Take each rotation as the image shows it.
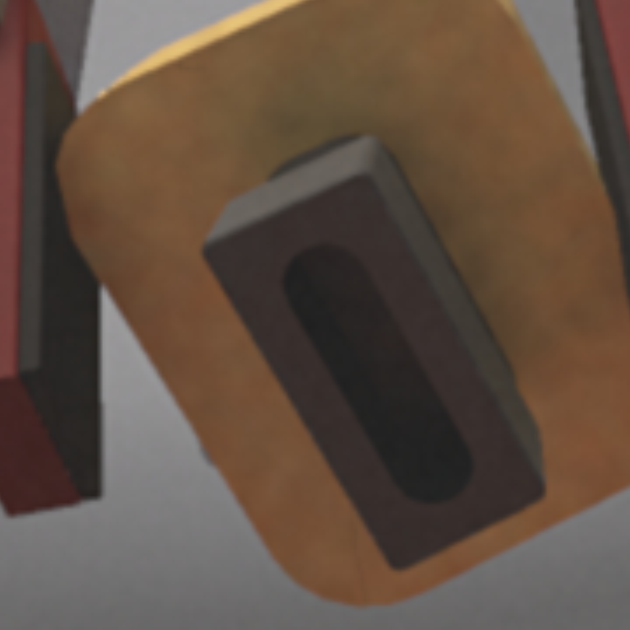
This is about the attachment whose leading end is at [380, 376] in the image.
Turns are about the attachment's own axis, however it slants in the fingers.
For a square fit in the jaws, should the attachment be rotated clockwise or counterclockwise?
clockwise
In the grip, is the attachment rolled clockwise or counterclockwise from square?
counterclockwise
